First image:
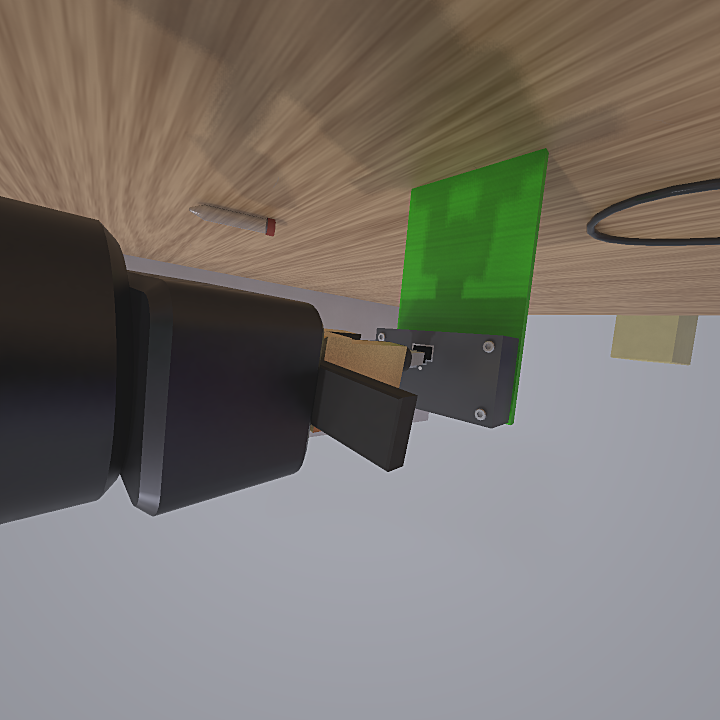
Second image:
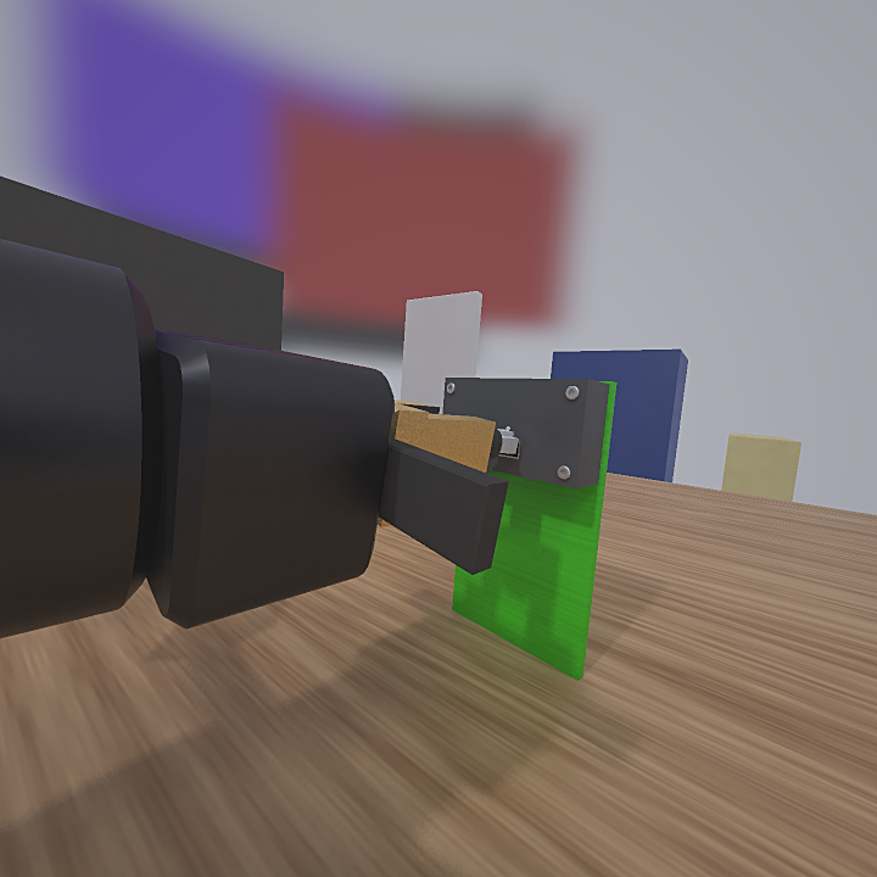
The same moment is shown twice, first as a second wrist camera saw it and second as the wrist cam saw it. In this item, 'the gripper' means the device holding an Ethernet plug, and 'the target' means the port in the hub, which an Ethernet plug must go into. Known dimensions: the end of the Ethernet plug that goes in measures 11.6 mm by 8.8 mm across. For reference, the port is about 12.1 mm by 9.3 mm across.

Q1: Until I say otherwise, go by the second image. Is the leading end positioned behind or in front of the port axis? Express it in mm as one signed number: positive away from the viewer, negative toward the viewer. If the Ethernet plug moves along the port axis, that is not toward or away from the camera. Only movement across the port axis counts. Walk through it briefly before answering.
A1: The second image: leading end at [506, 443], port at [506, 447]
The first image: leading end at [414, 356], port at [422, 352]
Let g be the gap along the axis, d the offset away from the second image's camera, and s the offset downward in the second image
s ≈ -2.0 mm
In the second image it looks -0.1 mm out along the axis: 0.56 g + 0.83 d + 0.01 s = -0.1
In the first image it looks 3.8 mm out along the axis: 0.54 g - 0.83 d + 0.1 s = 3.8
Solving: g = 3.6 mm, d = -2.5 mm
Answer: -2.5

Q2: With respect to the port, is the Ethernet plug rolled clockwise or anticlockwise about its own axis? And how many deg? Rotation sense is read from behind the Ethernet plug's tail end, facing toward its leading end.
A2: 7 deg clockwise

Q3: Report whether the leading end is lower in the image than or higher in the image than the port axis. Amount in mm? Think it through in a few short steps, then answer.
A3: Leading end at [506, 443], port at [506, 447]
Gap along the axis ≈ 3.6 mm
Pushed straight in, it lands at [511, 442]
Its miss has a component of 4.5 px toward the top of the picture
Scale that way ≈ 2.22 px/mm
Offset = 4.5 / 2.22 = 2.0 mm
Answer: 2.0 mm higher

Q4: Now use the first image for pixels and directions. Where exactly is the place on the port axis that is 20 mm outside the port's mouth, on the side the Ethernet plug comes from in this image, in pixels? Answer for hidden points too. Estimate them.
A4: [399, 351]

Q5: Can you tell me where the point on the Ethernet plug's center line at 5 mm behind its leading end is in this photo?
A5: [409, 356]

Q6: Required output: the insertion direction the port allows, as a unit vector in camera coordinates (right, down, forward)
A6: [0.69, 0.01, 0.72]

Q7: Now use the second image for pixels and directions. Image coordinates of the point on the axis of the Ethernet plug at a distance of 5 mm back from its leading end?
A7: [500, 442]

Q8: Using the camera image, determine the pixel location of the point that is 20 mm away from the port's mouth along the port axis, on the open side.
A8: [479, 449]

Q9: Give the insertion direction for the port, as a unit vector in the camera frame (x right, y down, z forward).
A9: [0.69, -0.01, 0.72]

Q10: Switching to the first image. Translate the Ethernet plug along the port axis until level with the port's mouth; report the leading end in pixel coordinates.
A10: [418, 356]
